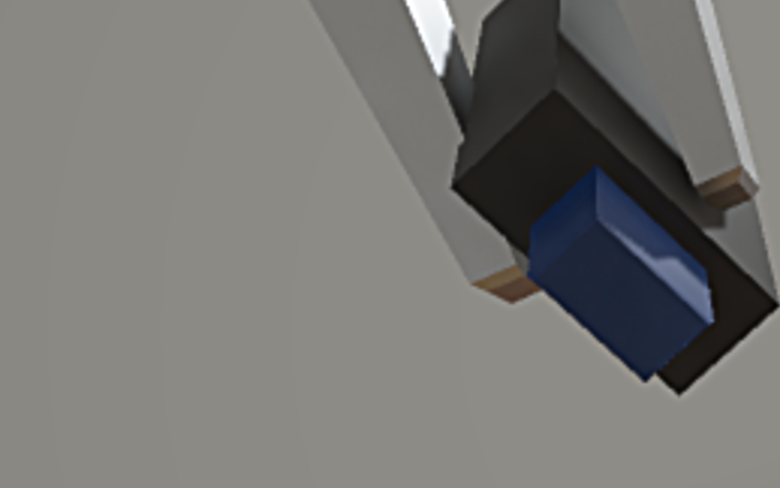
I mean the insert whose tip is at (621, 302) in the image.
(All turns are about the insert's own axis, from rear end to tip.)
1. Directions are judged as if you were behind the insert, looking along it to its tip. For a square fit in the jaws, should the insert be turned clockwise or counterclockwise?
counterclockwise

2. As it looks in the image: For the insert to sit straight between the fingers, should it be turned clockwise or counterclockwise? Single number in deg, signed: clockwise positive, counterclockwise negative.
20

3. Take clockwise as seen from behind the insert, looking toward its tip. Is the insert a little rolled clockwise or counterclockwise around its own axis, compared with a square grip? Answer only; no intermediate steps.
clockwise
